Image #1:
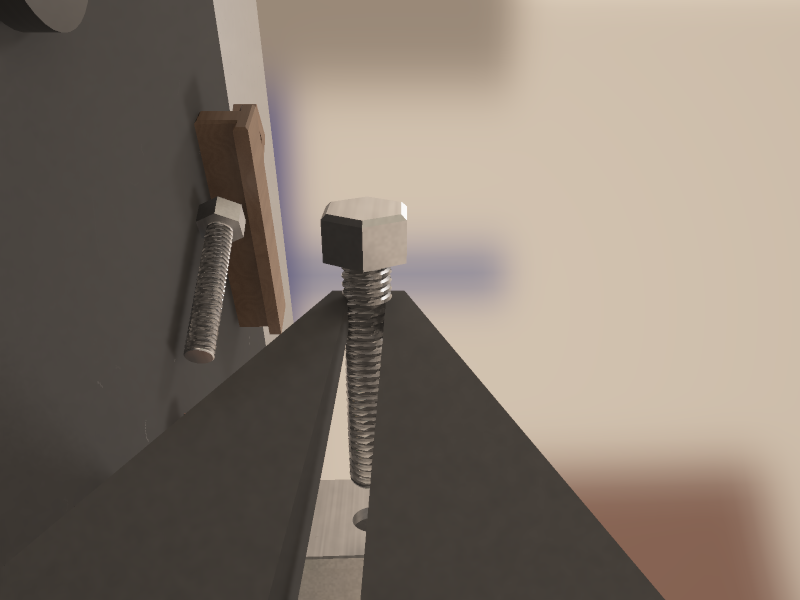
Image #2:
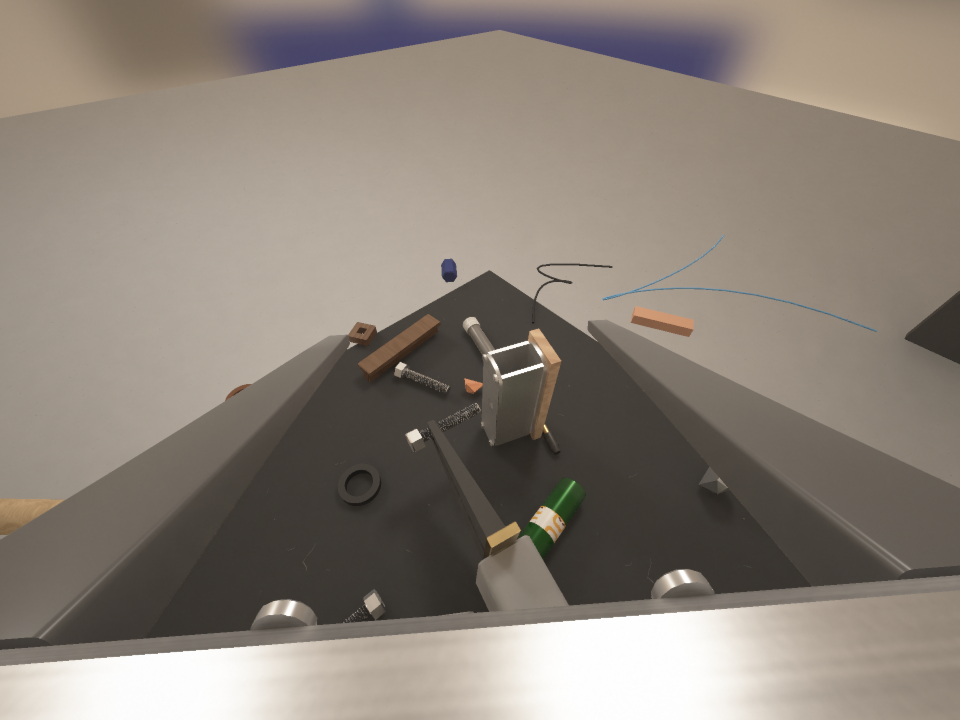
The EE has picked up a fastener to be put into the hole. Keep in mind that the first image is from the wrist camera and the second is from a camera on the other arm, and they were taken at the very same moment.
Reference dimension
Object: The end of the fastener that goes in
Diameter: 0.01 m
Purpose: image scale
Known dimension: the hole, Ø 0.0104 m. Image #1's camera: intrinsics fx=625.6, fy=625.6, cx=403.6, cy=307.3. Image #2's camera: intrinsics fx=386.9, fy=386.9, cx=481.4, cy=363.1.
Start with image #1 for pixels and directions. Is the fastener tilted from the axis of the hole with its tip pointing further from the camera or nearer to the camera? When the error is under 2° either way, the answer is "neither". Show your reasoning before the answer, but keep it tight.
If it were straight, the fastener would be seen about 60° from end-on
It's seen about 50° from end-on
Its back end leans 60 - 50 = 10° nearer to the camera, so its tip points further from the camera
Answer: further
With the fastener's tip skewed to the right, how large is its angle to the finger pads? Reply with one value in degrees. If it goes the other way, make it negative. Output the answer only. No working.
0
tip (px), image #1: (371, 475)
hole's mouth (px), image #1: (374, 519)
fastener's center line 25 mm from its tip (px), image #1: (369, 382)
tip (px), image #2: (478, 407)
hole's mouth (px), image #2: (490, 402)
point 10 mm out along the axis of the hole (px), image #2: (479, 406)
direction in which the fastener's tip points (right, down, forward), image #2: [0.84, -0.40, 0.36]
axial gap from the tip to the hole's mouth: 11.7 mm
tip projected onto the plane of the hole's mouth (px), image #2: (490, 403)
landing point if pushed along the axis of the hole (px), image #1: (372, 520)
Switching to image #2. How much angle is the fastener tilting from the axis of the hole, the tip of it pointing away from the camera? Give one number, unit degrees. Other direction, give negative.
6
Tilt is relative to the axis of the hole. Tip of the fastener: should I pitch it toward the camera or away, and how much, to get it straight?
Toward, 6°
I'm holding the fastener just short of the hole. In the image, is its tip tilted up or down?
Up
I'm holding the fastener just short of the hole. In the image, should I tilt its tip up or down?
Down
